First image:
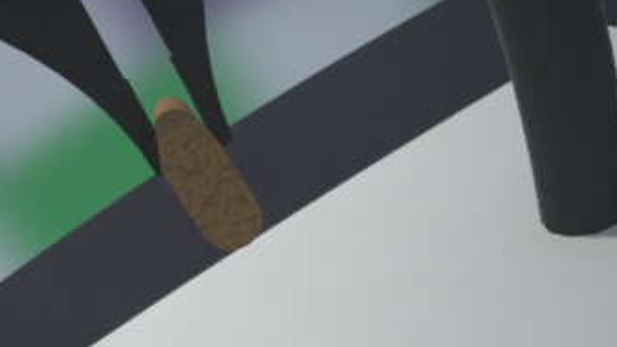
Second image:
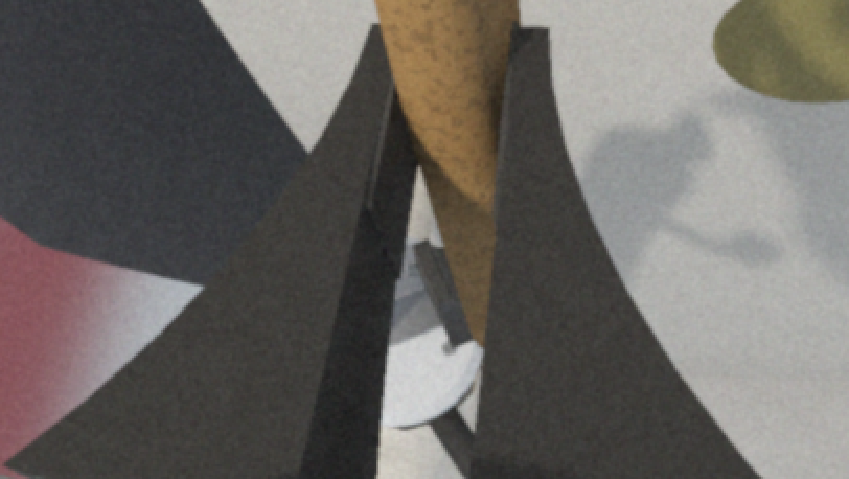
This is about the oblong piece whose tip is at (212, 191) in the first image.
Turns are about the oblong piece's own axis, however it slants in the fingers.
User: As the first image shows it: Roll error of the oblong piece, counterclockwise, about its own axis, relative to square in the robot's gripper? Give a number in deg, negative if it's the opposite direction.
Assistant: 6

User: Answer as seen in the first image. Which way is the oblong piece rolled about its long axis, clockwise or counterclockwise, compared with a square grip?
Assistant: counterclockwise
